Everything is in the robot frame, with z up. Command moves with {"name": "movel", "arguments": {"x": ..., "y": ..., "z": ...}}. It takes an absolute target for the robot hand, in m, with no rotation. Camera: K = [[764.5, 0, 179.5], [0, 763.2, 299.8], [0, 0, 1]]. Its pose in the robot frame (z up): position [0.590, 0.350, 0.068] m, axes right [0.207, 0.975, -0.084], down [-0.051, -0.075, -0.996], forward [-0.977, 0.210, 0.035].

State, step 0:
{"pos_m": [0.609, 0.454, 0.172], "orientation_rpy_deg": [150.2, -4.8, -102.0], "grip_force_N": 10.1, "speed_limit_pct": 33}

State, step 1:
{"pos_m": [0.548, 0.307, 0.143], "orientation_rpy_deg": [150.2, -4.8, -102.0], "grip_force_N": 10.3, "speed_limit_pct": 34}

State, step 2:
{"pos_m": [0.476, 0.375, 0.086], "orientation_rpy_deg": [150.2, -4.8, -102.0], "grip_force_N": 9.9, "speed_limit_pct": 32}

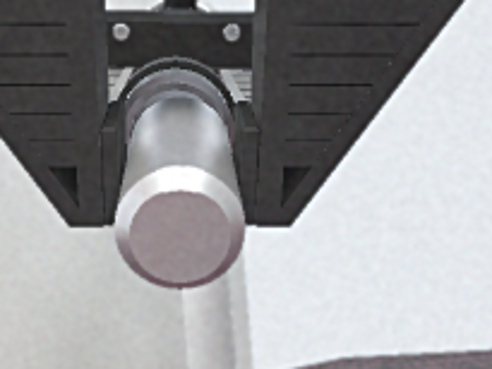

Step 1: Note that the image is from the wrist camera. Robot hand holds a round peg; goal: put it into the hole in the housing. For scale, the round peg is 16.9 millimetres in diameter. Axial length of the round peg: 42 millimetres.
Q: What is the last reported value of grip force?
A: 9.9 N
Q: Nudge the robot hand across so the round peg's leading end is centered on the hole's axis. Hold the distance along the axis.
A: {"name": "movel", "arguments": {"x": 0.475, "y": 0.374, "z": 0.085}}
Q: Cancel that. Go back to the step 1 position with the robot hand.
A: {"name": "movel", "arguments": {"x": 0.548, "y": 0.307, "z": 0.143}}
